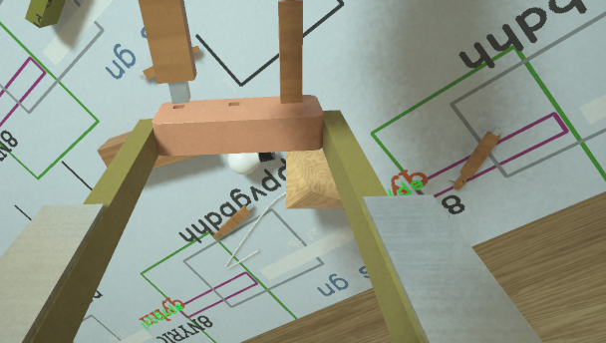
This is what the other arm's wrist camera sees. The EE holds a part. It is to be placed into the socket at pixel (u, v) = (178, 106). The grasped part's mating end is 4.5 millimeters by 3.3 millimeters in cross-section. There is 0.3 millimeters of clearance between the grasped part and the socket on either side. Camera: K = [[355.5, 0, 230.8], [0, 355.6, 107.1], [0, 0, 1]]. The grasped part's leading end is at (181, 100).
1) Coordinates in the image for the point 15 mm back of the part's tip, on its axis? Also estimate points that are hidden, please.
(170, 45)

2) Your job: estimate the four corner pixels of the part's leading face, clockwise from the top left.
(175, 98), (191, 97), (189, 102), (172, 104)

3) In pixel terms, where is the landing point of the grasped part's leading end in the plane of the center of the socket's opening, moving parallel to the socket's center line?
(194, 190)

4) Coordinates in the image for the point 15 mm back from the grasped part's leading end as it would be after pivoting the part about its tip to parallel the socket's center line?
(174, 45)

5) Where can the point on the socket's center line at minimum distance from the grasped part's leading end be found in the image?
(169, 45)

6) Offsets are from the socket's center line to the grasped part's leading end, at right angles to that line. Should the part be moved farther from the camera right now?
Yes

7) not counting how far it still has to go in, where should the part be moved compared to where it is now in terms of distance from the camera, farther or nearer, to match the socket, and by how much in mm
farther, 66.1 mm

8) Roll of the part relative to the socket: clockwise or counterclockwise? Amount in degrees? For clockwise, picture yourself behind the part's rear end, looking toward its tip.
Can't tell exactly from this view: probably between 8° clockwise and 20° counterclockwise. A closer look or another angle would help.

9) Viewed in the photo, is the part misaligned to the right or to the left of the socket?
Right

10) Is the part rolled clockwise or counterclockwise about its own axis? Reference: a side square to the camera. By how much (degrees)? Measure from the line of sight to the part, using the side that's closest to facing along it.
Hard to tell from this view: somewhere between 32° clockwise and 4° clockwise. I'd look again from closer, or from another side.

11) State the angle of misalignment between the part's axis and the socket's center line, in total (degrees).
3
